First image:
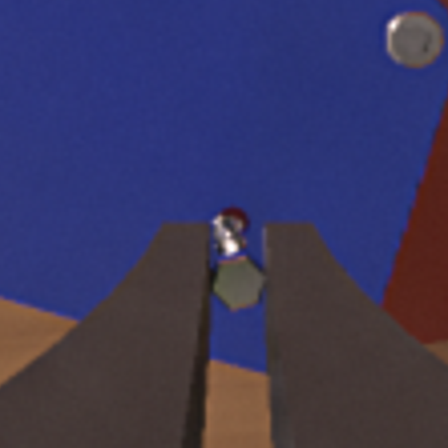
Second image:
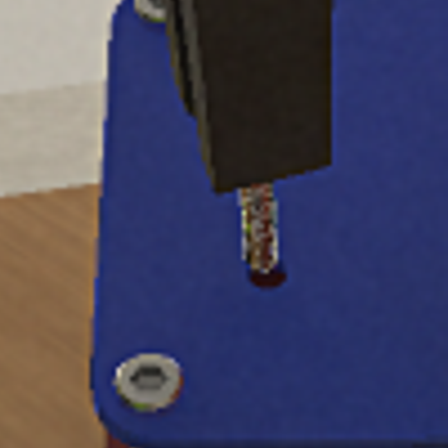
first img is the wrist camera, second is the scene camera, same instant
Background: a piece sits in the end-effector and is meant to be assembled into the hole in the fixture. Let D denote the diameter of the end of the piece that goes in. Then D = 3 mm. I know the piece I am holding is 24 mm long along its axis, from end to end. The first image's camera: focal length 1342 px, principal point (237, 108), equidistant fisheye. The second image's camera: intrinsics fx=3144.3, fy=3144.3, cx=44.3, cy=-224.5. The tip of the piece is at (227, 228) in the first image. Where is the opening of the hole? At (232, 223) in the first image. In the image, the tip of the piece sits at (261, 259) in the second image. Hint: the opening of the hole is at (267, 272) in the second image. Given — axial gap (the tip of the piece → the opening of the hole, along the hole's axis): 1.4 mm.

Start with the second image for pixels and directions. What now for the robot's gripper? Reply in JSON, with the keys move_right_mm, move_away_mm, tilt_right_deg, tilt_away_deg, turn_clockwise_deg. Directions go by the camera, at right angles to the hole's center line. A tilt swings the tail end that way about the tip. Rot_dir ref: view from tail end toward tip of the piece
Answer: {"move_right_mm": 0.4, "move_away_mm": -0.5, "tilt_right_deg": -1, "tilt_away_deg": 3, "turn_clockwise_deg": 0}
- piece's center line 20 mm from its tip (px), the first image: (236, 273)
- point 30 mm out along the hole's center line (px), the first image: (231, 293)
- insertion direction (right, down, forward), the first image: [0.00, -0.12, 0.99]
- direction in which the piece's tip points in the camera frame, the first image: [-0.05, -0.12, 0.99]
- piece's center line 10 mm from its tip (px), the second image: (257, 194)
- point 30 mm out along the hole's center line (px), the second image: (249, 55)
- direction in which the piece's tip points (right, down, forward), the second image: [0.09, 0.68, 0.72]
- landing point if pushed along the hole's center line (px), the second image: (262, 268)
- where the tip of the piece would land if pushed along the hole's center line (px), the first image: (227, 225)
